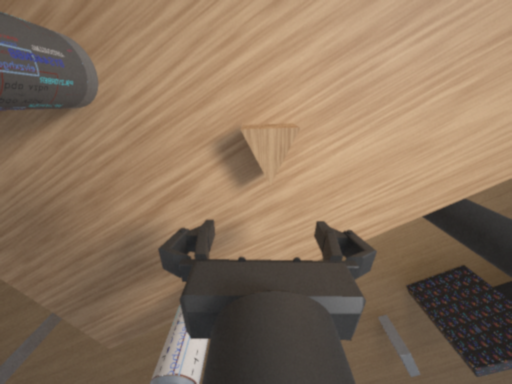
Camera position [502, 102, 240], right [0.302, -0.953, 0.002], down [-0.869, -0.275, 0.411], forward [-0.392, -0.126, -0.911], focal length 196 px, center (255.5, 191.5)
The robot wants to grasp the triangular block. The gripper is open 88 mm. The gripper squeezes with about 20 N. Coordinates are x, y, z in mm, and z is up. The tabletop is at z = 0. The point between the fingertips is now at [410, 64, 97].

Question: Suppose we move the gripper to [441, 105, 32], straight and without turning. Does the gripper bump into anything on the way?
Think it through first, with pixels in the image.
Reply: Path of the gripper's tip: [265, 228] to [235, 161]
Height above the table: 97 mm to 32 mm
After 71 mm, a finger hits the triangular block at [281, 163].
Answer: Yes

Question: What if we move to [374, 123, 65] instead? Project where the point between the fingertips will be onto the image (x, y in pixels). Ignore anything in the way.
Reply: [199, 223]

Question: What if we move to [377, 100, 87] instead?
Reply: [218, 240]

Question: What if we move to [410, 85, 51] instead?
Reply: [244, 198]

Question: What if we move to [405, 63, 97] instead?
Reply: [263, 233]

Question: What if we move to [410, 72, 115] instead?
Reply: [256, 239]

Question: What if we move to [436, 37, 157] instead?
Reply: [330, 265]

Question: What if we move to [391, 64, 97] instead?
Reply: [258, 244]

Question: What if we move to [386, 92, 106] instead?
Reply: [226, 248]
